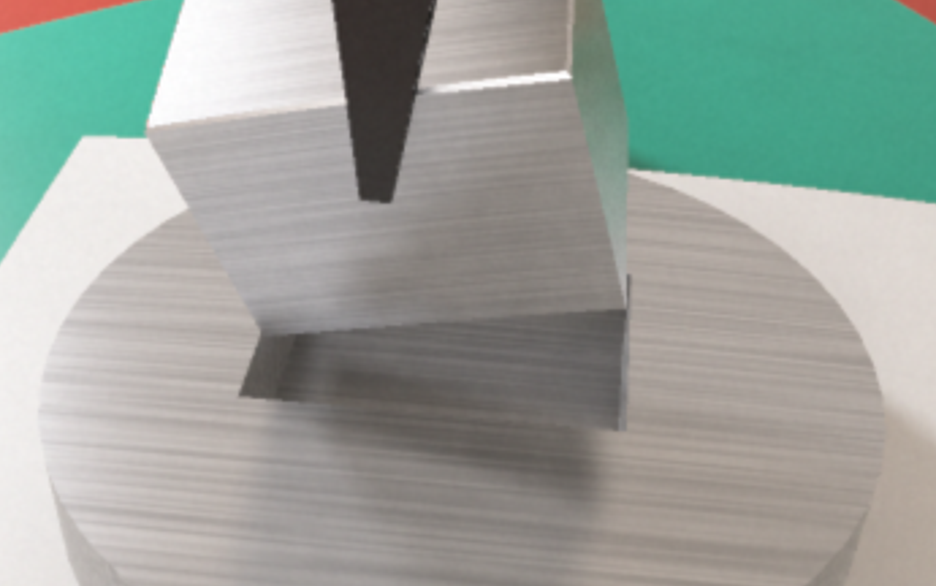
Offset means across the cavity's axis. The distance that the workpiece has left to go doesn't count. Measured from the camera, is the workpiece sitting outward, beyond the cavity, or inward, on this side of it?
Outward
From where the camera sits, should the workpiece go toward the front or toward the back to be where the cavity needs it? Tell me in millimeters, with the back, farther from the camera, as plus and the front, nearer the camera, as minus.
-2.5 mm
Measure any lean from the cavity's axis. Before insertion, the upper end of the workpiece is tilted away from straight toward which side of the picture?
Left
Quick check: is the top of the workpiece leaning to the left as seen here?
Yes.
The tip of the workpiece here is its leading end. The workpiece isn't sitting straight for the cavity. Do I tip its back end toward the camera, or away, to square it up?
Away
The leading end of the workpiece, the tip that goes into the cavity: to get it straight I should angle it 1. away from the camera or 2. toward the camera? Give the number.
2
